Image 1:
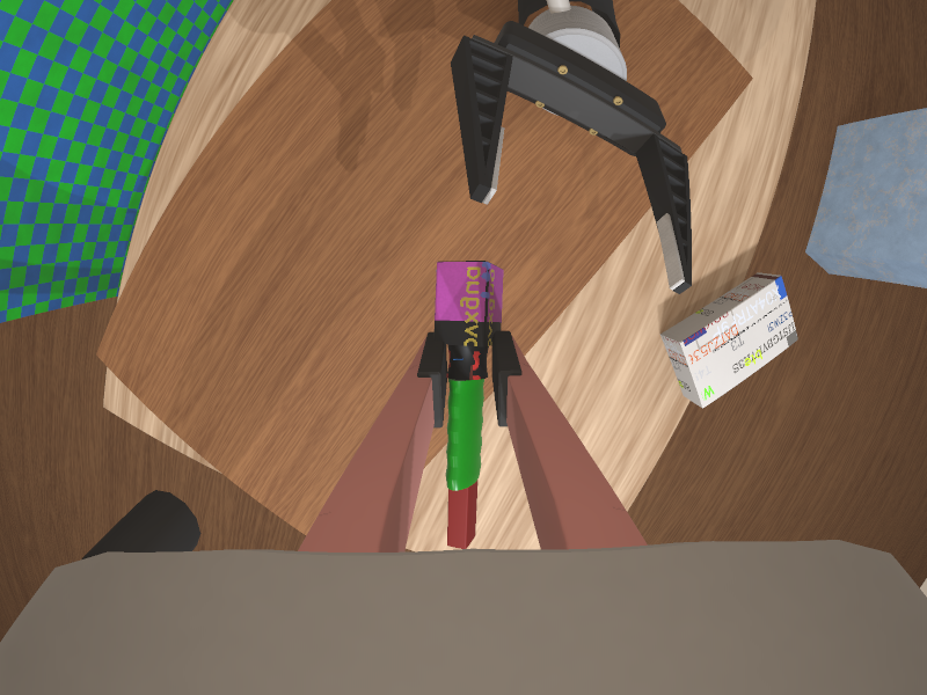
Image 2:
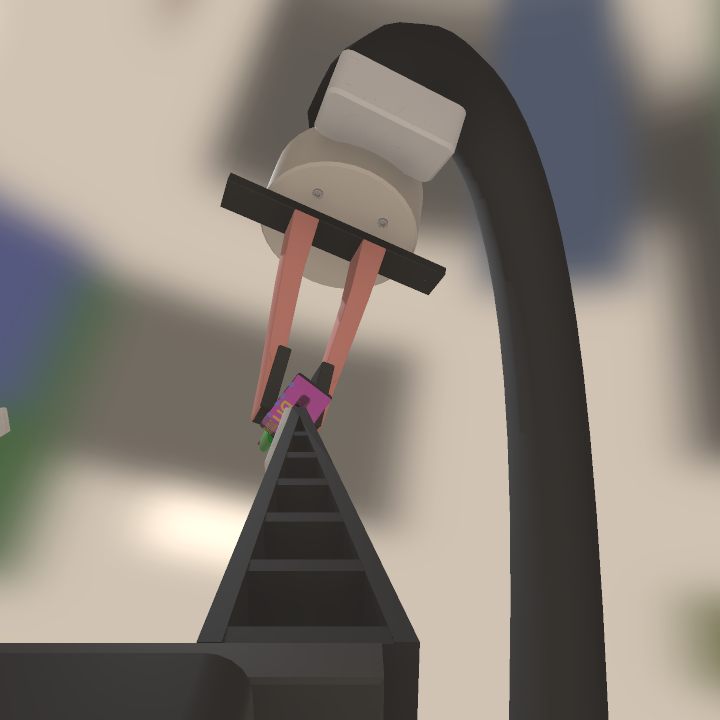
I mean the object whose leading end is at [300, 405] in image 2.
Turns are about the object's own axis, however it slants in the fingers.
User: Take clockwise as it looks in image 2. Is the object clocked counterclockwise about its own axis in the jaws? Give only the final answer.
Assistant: no
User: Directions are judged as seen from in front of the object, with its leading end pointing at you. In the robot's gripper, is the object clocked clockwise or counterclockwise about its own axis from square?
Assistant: clockwise
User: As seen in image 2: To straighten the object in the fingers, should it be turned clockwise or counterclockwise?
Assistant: counterclockwise
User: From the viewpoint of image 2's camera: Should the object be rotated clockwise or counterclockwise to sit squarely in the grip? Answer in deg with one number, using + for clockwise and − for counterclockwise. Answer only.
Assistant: -18.3
